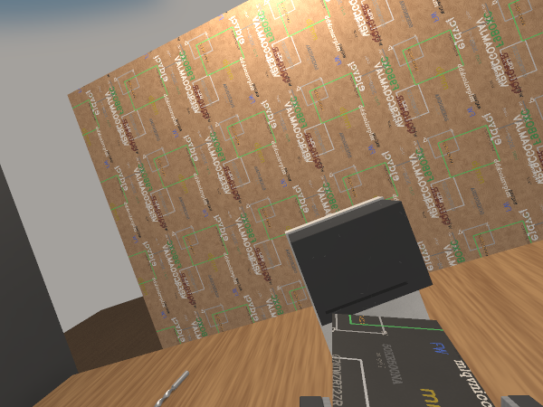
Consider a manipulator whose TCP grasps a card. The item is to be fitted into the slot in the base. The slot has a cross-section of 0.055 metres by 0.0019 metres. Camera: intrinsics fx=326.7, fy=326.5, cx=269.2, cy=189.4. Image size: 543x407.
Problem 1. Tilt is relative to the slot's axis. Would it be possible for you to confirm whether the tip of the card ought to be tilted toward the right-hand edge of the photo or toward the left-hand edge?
It ought to be tilted toward the left-hand edge.
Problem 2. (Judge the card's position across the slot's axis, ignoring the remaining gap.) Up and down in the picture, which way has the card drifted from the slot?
Down
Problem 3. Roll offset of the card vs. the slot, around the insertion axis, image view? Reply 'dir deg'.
cw 20
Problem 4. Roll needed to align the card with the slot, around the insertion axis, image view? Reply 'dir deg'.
ccw 20
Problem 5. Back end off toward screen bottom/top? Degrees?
Toward screen bottom, 4°
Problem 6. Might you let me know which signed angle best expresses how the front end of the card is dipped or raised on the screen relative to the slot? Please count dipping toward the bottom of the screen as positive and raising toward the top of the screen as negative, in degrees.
-4°
